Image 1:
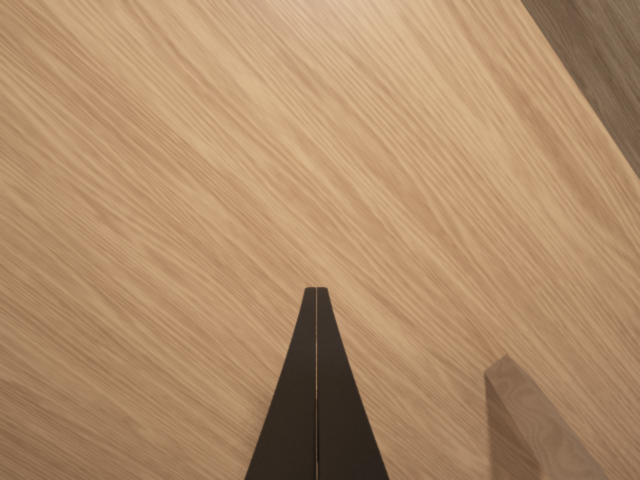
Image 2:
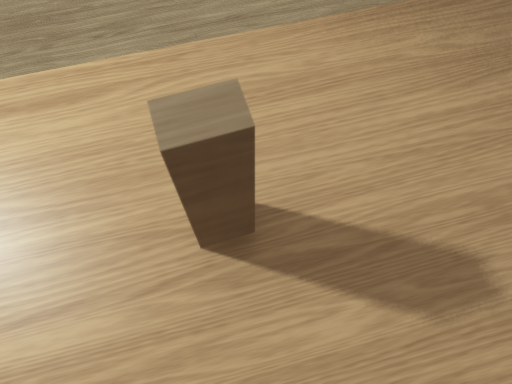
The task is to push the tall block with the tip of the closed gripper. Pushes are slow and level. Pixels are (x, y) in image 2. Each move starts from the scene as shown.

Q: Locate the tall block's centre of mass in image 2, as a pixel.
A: (214, 183)

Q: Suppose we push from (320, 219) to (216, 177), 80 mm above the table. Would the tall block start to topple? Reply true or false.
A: true

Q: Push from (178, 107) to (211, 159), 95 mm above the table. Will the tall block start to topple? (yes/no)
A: yes
